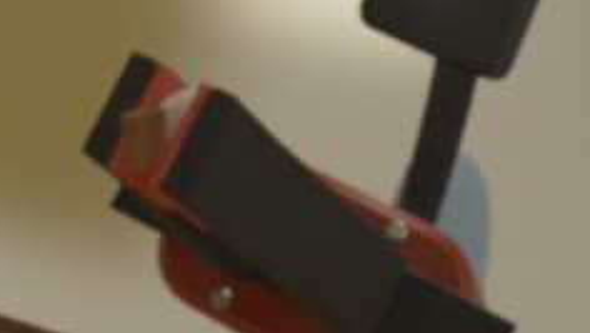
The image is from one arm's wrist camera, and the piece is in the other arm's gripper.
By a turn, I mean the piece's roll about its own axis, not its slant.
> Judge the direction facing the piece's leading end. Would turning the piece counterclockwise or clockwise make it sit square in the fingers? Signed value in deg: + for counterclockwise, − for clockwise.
-17.7
